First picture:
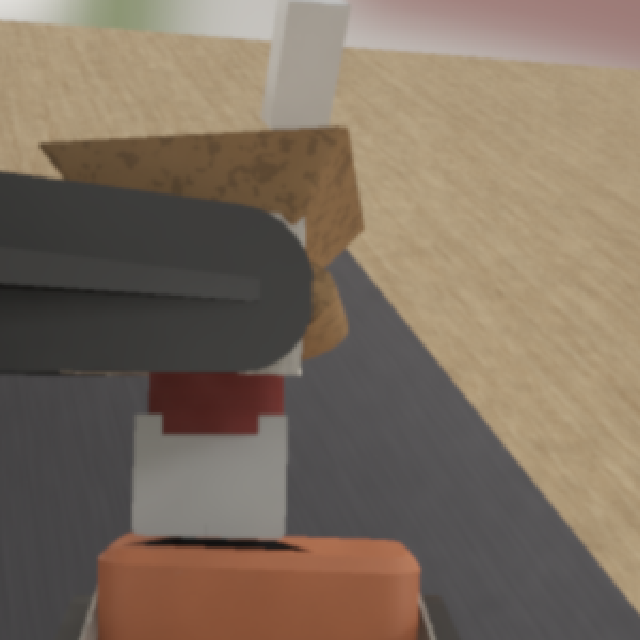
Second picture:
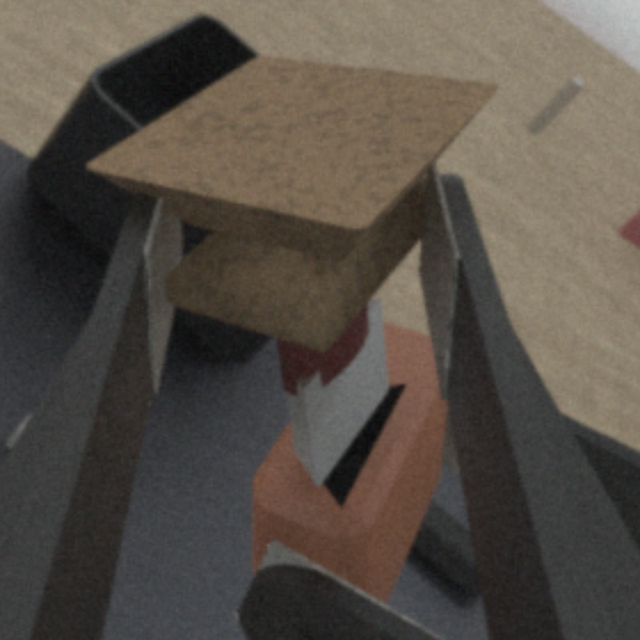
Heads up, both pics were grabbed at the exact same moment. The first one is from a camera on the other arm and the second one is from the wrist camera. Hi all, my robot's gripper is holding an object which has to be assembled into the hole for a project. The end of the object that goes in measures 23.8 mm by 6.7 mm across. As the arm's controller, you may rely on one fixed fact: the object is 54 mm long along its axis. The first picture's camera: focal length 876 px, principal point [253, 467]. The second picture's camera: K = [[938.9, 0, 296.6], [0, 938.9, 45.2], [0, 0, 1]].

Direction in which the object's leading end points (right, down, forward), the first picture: [-0.02, 1.00, -0.05]
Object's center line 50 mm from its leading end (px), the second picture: [304, 152]
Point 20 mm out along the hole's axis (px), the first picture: [223, 413]
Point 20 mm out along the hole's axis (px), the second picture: [354, 331]
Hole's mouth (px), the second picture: [350, 431]
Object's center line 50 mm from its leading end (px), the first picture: [219, 220]
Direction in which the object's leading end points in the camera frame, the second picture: [0.11, 0.93, 0.34]
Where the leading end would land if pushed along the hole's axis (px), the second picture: [337, 434]
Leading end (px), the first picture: [212, 536]
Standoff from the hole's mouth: 0.7 mm
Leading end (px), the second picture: [337, 431]

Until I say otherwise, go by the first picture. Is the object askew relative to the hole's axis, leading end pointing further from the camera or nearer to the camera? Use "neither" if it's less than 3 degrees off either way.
Nearer
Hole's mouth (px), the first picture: [220, 543]

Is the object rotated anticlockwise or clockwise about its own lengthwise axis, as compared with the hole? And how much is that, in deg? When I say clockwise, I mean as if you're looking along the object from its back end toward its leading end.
Clockwise, 6.1 degrees

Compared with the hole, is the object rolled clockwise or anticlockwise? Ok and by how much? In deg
Clockwise, 6.1 degrees
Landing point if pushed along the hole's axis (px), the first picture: [212, 541]

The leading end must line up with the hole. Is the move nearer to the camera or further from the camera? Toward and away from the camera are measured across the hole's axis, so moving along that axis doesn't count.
Nearer

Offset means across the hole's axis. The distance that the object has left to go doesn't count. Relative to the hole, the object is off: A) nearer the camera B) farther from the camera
B

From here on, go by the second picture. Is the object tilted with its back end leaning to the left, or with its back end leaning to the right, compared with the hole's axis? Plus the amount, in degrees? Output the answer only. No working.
Left, 7.2 degrees

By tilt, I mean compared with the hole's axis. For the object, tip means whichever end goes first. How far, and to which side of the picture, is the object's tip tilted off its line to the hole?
7.2° to the right
